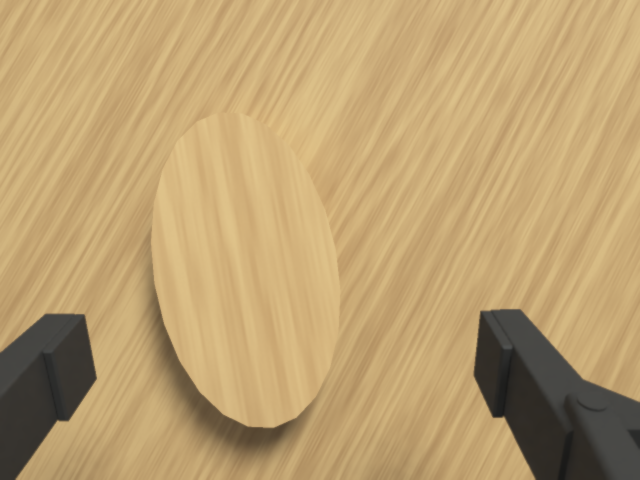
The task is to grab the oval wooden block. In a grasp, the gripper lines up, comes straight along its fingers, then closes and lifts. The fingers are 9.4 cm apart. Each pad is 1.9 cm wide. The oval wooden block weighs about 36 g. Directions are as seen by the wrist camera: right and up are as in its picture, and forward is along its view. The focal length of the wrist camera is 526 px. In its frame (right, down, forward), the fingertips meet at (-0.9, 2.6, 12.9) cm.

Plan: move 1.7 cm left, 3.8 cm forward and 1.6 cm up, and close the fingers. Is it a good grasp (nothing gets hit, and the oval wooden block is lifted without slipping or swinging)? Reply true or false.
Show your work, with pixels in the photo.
Open fingertips: (89, 271) and (385, 268)
Their height above the table: 1.1 cm
Way in: clear.
The fingers overlap it by 0.7 cm from their tips.
Width at the pads: 5.8 cm
Once gripped, the pads press on it about 5° from head-on.
Weight: about 36 g
Center of mass: (248, 266)
The pads can hold that.
Answer: true
